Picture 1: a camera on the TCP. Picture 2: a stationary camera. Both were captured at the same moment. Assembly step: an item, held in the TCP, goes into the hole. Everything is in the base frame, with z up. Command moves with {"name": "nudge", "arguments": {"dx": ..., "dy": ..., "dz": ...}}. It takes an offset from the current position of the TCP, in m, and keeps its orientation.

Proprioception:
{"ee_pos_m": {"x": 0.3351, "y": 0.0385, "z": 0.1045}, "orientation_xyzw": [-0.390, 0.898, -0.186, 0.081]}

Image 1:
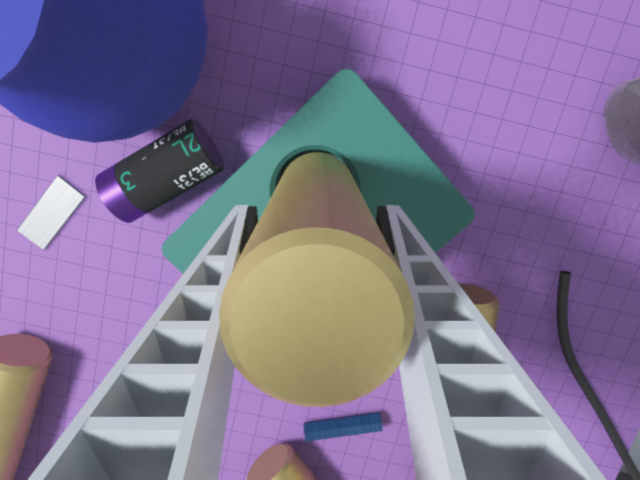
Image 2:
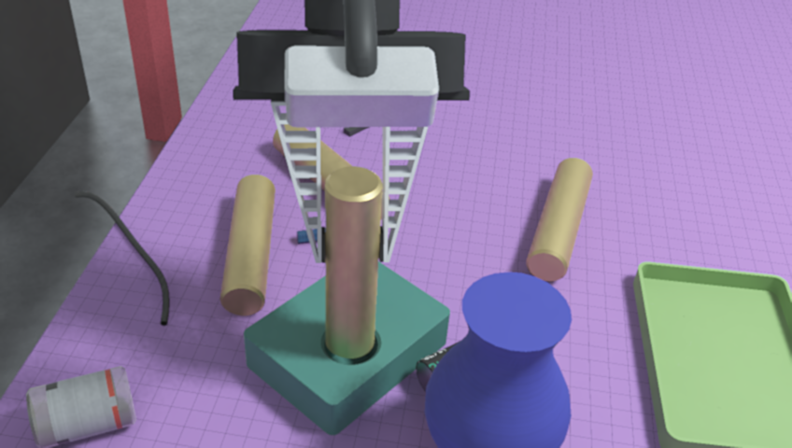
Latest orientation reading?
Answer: [-0.390, 0.898, -0.186, 0.081]

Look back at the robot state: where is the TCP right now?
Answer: {"x": 0.3351, "y": 0.0385, "z": 0.1045}
